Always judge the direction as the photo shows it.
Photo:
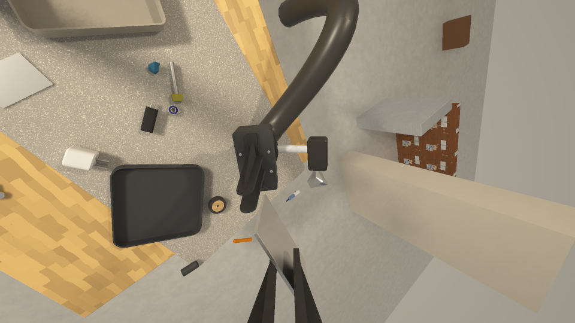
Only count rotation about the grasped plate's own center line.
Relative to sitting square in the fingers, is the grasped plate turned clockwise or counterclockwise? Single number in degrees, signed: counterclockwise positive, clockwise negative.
28
